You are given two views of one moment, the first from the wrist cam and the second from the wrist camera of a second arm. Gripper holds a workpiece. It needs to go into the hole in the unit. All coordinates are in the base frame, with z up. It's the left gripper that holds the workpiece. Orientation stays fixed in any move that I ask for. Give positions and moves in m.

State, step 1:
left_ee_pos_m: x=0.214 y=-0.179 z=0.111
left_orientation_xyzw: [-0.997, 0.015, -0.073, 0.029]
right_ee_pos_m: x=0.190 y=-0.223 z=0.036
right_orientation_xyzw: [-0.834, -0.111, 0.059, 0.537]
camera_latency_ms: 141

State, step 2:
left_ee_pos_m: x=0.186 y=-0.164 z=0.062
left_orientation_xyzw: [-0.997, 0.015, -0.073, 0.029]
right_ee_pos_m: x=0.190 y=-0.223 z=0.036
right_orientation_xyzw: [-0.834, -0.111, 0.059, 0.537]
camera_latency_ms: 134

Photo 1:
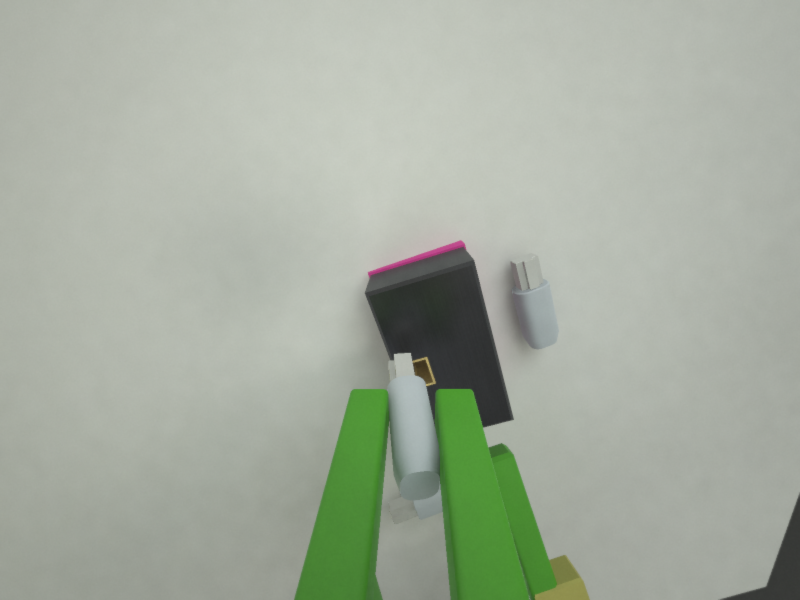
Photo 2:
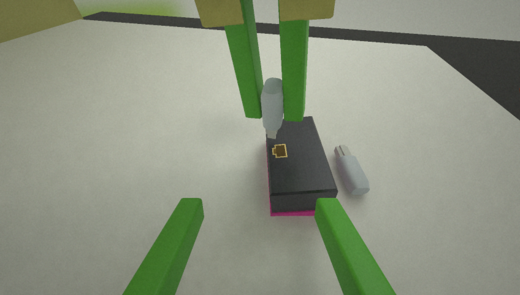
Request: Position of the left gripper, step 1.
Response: x=0.214 y=-0.179 z=0.111
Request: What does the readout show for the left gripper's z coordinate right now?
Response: 0.062 m
